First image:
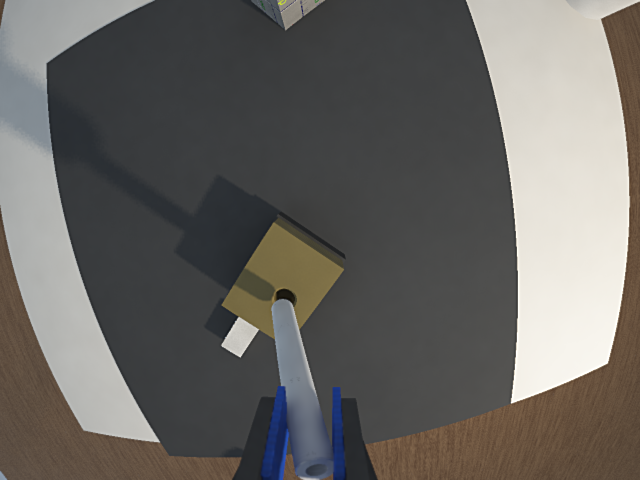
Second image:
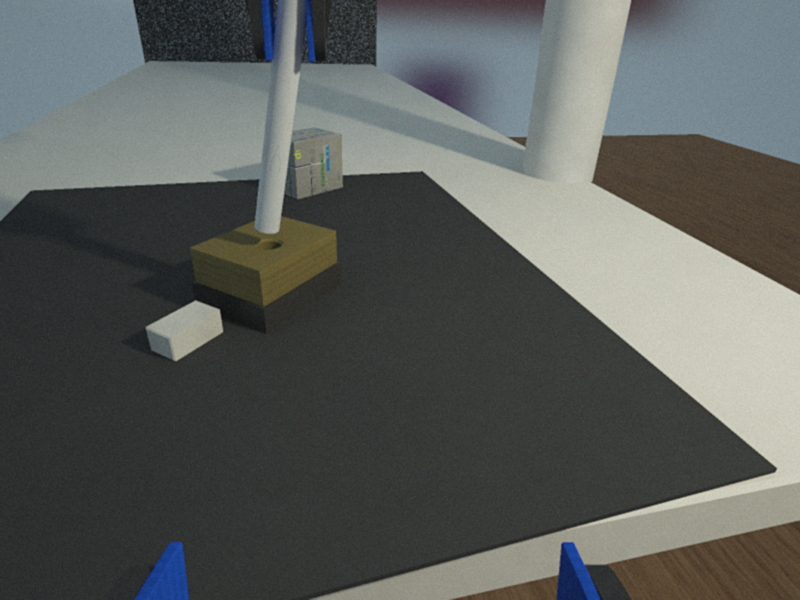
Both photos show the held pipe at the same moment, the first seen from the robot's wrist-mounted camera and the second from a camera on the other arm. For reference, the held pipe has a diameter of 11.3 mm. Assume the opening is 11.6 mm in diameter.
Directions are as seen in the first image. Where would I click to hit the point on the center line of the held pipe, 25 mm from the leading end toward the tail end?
(287,333)

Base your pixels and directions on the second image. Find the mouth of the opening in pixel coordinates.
(268,243)

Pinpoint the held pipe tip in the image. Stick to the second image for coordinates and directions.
(266,227)

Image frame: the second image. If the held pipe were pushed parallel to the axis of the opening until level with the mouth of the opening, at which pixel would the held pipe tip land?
(268,245)

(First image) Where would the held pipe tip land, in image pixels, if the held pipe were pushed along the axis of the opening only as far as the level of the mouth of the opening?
(284,302)

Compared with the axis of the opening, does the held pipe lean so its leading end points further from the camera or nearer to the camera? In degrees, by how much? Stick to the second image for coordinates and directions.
5° further

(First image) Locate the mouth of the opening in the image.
(284,299)

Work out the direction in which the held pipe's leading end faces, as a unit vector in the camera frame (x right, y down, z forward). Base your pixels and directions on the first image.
[-0.20, -0.26, 0.94]

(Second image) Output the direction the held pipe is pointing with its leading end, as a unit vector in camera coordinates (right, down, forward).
[-0.24, 0.82, 0.52]

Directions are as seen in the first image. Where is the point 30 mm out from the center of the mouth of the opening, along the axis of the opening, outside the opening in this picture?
(276,323)

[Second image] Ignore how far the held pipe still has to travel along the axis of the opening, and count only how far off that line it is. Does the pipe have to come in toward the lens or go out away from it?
out

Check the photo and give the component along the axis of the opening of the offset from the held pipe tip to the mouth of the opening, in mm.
9.0

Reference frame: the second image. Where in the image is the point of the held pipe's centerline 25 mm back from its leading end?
(272,178)

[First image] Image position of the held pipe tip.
(282,309)
